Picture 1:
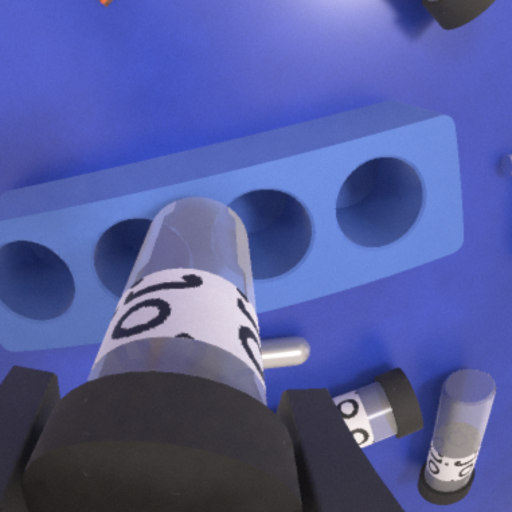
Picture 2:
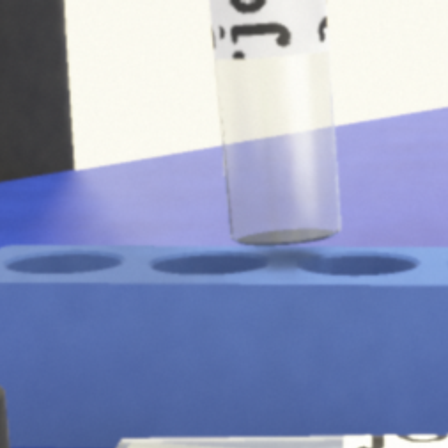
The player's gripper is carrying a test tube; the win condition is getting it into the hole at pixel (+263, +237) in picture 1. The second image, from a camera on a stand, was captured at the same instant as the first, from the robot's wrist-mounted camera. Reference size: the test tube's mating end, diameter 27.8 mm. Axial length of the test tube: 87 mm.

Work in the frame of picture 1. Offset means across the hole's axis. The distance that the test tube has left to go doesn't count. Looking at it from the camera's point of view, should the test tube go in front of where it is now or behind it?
behind

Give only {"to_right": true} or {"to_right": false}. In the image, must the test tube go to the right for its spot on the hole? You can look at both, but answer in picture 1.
{"to_right": true}

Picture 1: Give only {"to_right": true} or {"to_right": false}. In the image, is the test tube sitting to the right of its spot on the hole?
{"to_right": false}

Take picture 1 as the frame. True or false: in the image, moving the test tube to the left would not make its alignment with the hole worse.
False

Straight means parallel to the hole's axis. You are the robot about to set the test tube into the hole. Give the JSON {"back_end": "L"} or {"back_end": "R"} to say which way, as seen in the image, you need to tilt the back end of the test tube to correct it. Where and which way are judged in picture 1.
{"back_end": "R"}

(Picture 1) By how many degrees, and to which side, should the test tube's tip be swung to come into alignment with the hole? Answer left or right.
3 degrees, left
